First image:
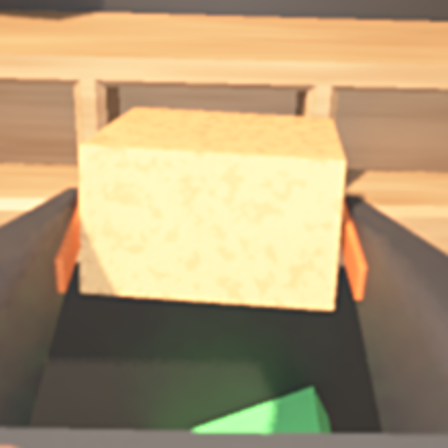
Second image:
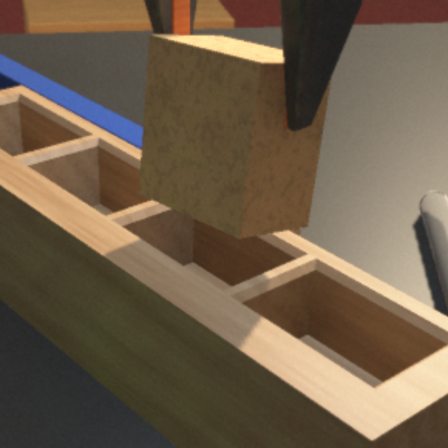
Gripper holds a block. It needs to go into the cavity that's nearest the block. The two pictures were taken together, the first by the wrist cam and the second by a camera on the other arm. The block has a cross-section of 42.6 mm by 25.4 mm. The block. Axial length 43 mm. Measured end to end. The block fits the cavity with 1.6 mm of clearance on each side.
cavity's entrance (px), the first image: (205, 150)
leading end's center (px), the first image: (230, 170)
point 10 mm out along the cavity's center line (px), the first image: (204, 167)
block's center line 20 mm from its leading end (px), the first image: (221, 193)
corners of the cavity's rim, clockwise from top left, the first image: (103, 88), (308, 93), (300, 207), (109, 203)
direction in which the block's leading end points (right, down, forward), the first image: [0.07, -0.25, 0.97]
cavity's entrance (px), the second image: (207, 236)
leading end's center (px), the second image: (221, 210)
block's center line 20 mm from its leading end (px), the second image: (229, 137)
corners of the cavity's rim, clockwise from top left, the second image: (120, 220), (194, 194), (298, 253), (223, 285)
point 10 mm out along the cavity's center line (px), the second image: (208, 204)
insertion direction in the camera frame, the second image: [-0.04, 0.79, 0.61]
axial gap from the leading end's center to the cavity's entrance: 10.7 mm
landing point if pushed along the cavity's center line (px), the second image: (219, 244)
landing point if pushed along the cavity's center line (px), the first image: (230, 152)
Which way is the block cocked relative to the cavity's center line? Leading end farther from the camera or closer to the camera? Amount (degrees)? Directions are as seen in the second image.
11° closer
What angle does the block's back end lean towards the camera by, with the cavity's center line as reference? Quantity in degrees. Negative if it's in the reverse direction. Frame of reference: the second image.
-11
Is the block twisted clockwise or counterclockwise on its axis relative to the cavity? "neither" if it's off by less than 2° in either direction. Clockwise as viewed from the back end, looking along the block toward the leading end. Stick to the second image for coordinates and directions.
neither
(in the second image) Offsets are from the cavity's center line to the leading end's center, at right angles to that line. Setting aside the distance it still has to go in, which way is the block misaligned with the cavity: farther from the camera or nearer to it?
Nearer
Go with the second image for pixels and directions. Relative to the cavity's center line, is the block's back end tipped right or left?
right
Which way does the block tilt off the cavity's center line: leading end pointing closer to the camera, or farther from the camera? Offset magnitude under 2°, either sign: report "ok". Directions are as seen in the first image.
farther
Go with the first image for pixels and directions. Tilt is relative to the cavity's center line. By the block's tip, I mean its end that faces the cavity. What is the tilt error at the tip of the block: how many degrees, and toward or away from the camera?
10° away from the camera
